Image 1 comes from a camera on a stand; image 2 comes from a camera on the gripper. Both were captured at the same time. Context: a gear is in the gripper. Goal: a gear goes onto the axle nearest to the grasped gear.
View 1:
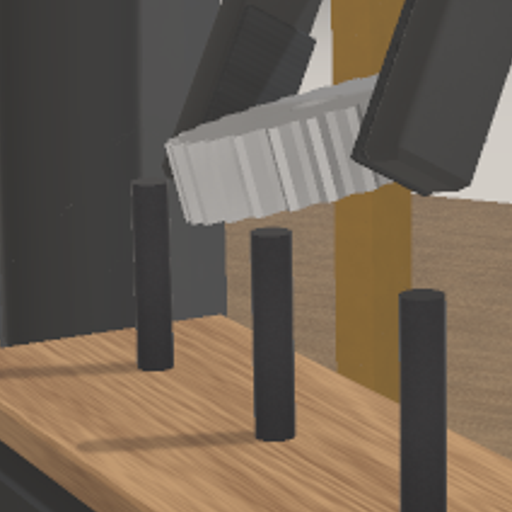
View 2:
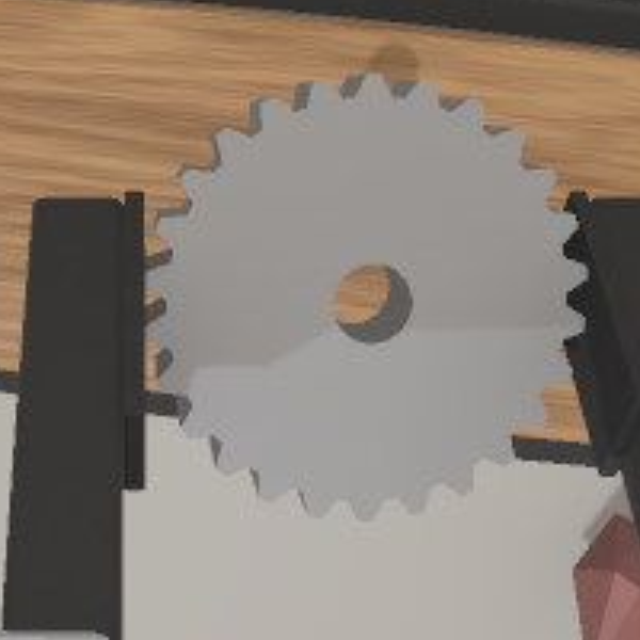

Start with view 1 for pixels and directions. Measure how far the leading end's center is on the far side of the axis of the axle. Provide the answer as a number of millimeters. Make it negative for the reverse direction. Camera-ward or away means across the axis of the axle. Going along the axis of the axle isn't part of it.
0.2

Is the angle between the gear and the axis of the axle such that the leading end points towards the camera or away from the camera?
Towards

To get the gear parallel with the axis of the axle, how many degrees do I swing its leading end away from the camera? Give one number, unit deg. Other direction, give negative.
4

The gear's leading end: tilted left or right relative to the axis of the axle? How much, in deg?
Right, 14°

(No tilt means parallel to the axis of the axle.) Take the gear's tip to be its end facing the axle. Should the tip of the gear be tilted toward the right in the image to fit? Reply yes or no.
no

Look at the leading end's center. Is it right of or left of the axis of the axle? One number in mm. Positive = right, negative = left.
-13.4

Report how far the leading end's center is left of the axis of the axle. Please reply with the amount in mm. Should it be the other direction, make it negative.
13.4
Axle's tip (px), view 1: [422, 294]
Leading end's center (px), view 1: [336, 179]
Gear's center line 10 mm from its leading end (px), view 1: [320, 118]
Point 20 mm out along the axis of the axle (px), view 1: [421, 170]
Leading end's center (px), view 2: [352, 286]
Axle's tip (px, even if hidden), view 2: [295, 320]
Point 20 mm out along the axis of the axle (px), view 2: [283, 374]
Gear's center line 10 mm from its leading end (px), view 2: [368, 300]
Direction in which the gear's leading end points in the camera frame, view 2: [0.00, -0.06, 1.00]
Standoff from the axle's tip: 18.7 mm
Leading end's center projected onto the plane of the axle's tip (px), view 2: [356, 244]
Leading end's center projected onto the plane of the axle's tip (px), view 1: [337, 294]

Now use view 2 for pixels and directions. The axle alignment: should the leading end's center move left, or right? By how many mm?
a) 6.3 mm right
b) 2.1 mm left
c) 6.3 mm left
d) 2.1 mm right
c

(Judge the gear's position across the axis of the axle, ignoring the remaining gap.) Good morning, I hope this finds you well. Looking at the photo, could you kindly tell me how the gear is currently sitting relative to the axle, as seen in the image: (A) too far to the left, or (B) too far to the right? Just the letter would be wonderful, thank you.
B

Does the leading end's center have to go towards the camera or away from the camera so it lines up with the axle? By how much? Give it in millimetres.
Away, 11.8 mm

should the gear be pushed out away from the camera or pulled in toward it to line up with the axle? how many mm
pushed out away from the camera, 11.8 mm
